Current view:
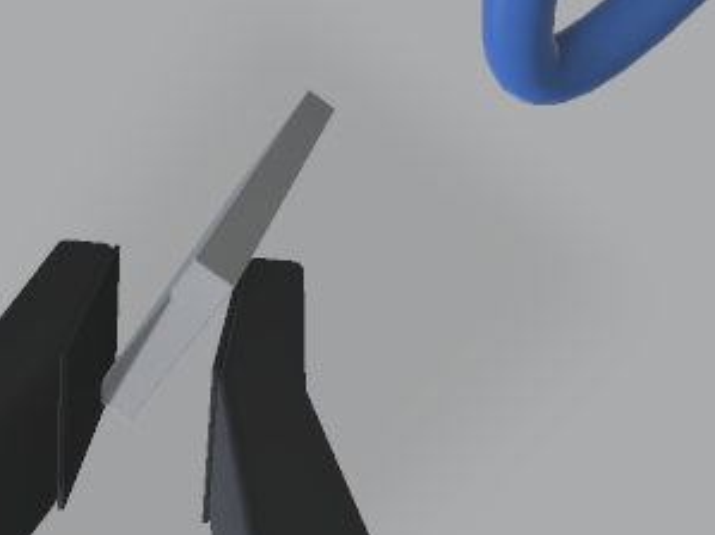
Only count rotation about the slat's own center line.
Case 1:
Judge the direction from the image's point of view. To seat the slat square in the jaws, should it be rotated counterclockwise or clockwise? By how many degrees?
counterclockwise, 30 deg

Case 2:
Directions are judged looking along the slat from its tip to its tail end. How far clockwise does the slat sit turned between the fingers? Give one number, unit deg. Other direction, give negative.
-30
